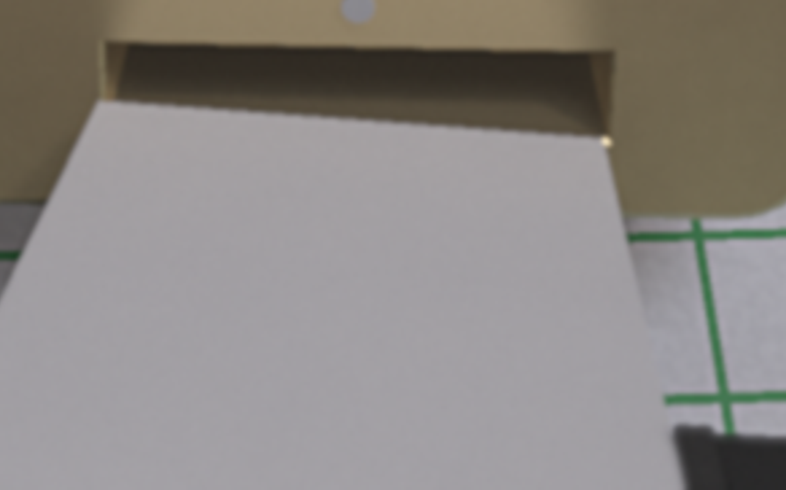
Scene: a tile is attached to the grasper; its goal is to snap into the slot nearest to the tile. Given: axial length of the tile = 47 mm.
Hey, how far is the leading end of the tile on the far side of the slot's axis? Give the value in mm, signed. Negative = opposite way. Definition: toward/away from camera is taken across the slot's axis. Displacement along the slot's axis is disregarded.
2

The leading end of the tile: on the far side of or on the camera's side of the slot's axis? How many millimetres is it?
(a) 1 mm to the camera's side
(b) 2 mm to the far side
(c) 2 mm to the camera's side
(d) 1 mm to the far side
b

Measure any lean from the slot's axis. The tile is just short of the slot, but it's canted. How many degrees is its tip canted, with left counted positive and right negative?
-2.1°

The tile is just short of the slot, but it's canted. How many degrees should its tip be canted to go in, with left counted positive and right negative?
+2.1°

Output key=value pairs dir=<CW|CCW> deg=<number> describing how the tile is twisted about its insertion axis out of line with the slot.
dir=CW deg=2.2

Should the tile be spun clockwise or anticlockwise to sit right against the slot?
anticlockwise

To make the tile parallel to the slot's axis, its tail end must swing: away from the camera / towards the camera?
away
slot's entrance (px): [356, 92]
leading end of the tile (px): [346, 159]
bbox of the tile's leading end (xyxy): [96, 100, 602, 218]
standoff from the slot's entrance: 4 mm
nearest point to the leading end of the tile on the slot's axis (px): [356, 129]
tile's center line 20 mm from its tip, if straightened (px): [340, 397]
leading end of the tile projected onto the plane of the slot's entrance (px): [348, 121]
